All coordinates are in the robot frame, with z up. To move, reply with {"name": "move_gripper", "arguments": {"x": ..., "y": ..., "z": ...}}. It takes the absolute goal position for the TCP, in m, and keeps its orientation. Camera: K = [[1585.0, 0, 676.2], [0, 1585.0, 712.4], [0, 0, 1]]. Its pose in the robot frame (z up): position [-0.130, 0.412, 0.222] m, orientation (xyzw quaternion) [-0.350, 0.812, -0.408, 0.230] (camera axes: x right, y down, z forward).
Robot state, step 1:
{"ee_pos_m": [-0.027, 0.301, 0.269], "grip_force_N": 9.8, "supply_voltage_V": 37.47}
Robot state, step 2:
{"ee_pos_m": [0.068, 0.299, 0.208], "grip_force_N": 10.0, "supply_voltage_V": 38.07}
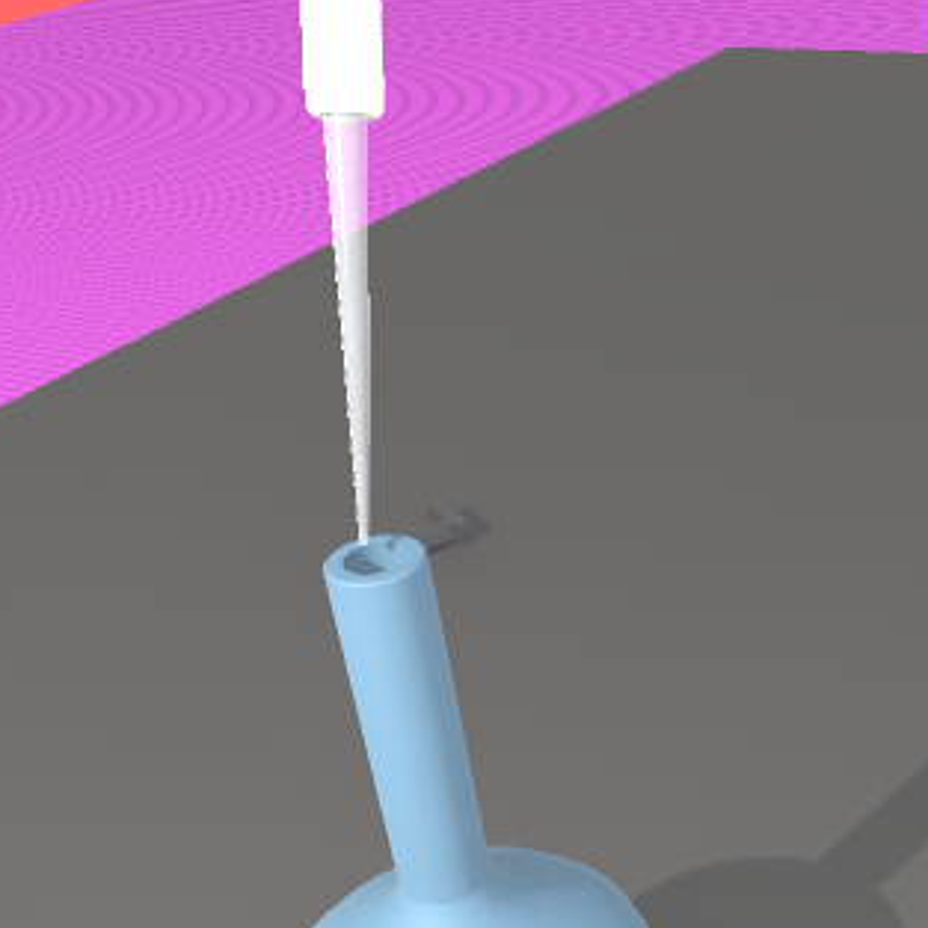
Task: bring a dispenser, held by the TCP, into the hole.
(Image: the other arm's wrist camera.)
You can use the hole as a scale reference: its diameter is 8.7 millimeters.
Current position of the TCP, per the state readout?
[0.068, 0.299, 0.208]
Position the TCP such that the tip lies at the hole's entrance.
{"name": "move_gripper", "arguments": {"x": 0.067, "y": 0.299, "z": 0.206}}
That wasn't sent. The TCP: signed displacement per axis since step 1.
[0.095, -0.002, -0.061]
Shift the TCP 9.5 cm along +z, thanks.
{"name": "move_gripper", "arguments": {"x": 0.068, "y": 0.299, "z": 0.303}}
